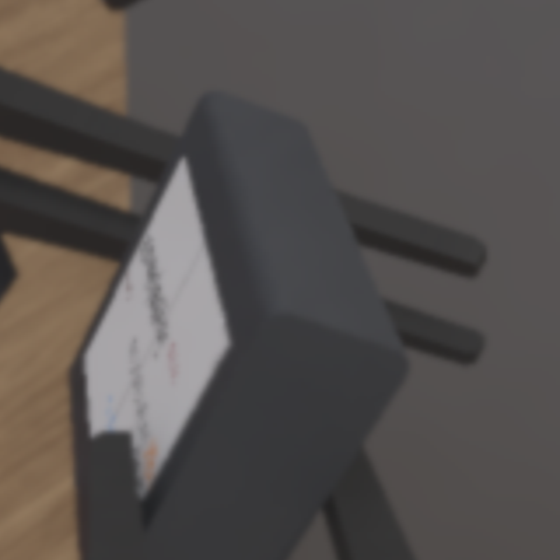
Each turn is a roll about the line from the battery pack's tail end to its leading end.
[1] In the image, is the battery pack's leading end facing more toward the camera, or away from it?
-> away
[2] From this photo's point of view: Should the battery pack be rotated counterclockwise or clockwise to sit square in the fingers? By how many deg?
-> counterclockwise, 26°
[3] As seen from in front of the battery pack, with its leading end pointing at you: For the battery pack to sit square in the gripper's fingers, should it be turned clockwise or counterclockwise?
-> clockwise
